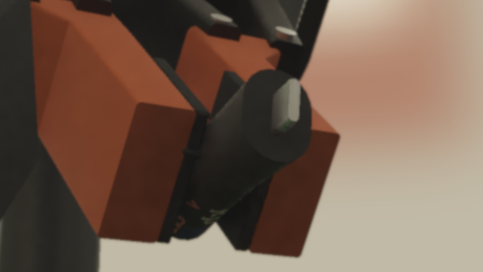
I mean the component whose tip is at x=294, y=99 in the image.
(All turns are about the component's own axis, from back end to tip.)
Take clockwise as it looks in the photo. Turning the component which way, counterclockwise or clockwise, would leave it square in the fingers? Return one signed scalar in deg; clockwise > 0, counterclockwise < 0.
-8

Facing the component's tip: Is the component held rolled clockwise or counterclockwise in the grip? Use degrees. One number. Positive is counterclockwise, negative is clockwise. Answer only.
-8

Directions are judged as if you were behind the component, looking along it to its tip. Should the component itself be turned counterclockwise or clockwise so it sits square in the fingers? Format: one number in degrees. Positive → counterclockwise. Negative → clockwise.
-8

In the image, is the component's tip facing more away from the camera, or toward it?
Toward
